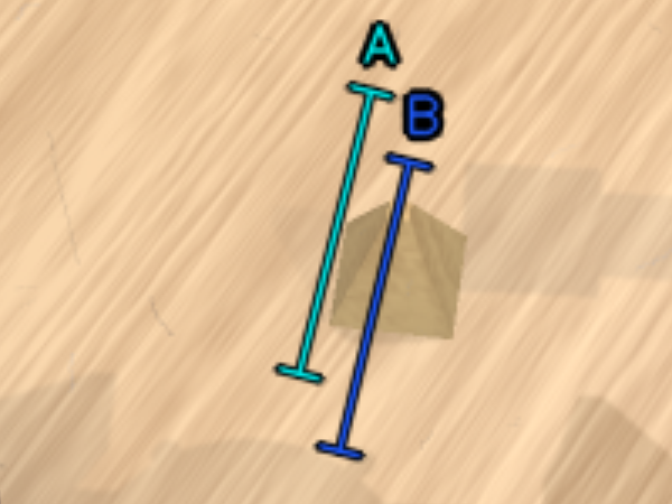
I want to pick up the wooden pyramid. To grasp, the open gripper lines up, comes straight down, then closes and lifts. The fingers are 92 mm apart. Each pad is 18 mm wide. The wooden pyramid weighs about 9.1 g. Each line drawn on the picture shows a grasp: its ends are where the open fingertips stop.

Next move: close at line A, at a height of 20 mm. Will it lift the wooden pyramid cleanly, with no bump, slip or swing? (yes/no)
no
